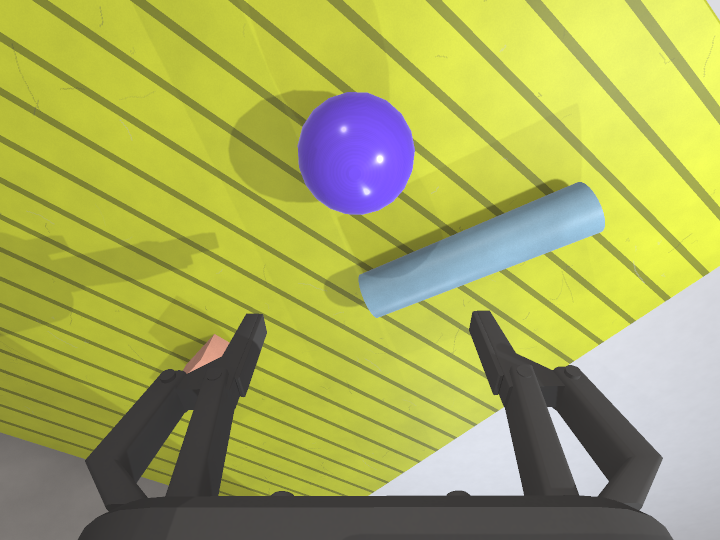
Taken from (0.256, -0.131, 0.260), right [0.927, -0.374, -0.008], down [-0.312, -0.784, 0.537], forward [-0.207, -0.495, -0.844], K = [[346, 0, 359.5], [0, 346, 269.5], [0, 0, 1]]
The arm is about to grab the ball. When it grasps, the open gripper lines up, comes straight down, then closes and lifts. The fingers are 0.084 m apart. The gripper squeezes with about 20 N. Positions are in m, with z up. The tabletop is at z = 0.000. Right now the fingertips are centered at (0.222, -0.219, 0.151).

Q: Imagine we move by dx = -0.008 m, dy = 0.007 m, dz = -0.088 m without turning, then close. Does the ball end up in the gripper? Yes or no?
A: No
